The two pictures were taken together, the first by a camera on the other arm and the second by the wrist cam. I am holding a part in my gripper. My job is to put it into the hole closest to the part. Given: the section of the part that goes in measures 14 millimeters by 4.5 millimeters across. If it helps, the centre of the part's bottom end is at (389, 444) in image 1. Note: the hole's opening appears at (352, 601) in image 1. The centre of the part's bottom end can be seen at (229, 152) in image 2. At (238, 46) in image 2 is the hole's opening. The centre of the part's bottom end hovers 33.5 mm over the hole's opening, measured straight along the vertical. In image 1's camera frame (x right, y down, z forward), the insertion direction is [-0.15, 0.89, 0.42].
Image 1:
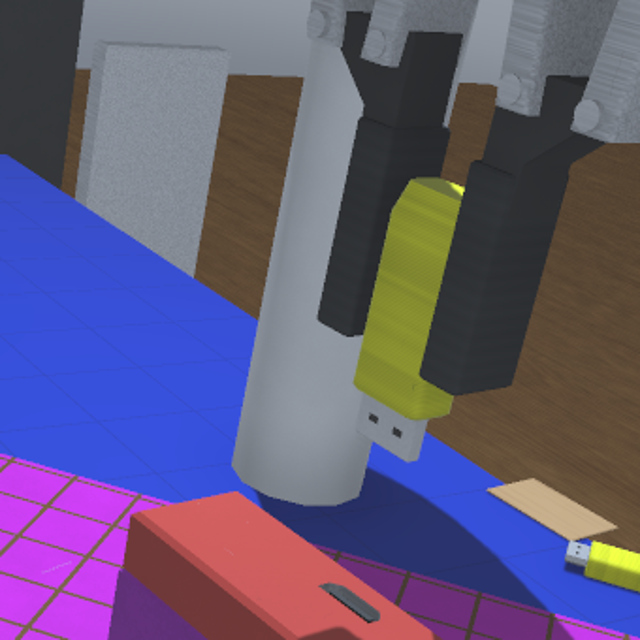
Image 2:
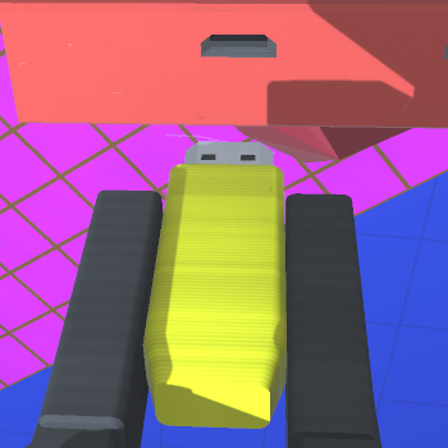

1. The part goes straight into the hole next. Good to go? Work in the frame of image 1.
Yes. It's lined up and straight, so guide it straight in.
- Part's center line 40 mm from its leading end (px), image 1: (439, 235)
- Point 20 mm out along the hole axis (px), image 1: (374, 510)
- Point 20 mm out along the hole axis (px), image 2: (234, 104)
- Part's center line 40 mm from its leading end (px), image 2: (216, 350)
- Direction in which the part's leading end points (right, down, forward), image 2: [0.06, -0.54, 0.84]
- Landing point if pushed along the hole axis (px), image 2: (237, 45)
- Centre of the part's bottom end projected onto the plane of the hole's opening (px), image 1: (351, 601)
